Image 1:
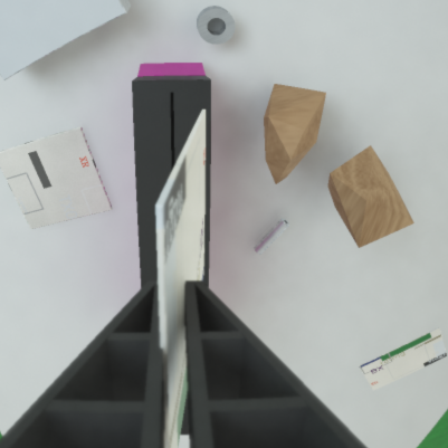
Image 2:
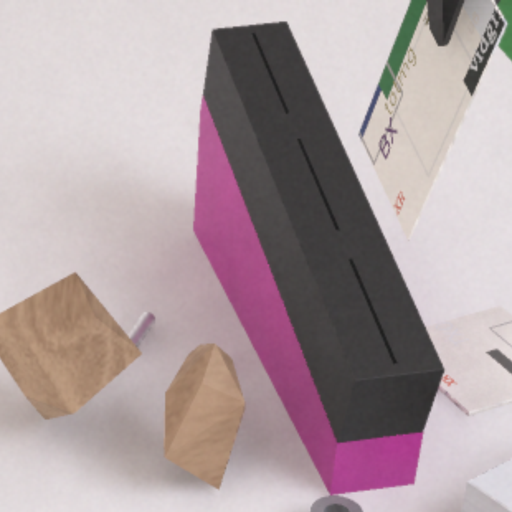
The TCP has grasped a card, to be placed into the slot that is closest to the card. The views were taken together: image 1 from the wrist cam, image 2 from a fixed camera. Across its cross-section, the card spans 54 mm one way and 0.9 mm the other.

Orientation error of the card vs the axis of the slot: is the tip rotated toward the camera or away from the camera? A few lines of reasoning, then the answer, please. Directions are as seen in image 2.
If it were straight, the card would be seen about 49° from end-on
It's seen about 53° from end-on
Its rear end leans 53 - 49 = 4° away from the camera, so its tip points toward the camera
Final answer: Toward
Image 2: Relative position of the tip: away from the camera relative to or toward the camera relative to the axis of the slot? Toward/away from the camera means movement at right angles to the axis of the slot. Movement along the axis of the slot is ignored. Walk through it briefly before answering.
Image 2: tip at [383, 185], slot at [372, 309]
Image 1: tip at [203, 196], slot at [172, 153]
Let g be the gap along the axis, d the offset away from image 2's camera, and s the offset to the right in image 2
s ≈ -7.8 mm
In image 2 it looks 41.6 mm out along the axis: 0.71 g + 0.7 d + 0.01 s = 41.6
In image 1 it looks 13.3 mm out along the axis: 0.22 g + 0.86 d - 0.46 s = 13.3
Solving: g = 63.6 mm, d = -5.0 mm
Final answer: Toward
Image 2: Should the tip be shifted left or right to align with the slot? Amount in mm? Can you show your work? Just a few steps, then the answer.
Tip at [383, 185], slot at [372, 309]
Gap along the axis ≈ 63.7 mm
Pushed straight in, it lands at [348, 314]
Its miss has a component of 21.4 px left
Scale that way ≈ 2.74 px/mm
Offset = 21.4 / 2.74 = 7.8 mm
Final answer: Right, 7.8 mm
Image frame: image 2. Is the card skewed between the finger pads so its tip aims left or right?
Left
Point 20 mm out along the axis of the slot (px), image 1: [173, 164]
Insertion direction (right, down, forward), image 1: [-0.01, -0.45, 0.89]
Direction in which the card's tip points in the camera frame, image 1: [0.12, -0.45, 0.88]
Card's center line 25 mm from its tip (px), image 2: [407, 128]
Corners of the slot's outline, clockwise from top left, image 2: [349, 260], [352, 260], [396, 361], [392, 362]
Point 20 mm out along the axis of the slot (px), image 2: [382, 271]
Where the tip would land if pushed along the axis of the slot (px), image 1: [194, 151]
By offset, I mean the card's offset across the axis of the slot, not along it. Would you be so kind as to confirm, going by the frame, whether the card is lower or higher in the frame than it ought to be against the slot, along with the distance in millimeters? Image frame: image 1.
Higher, 0.8 mm
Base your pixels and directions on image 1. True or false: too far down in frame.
False
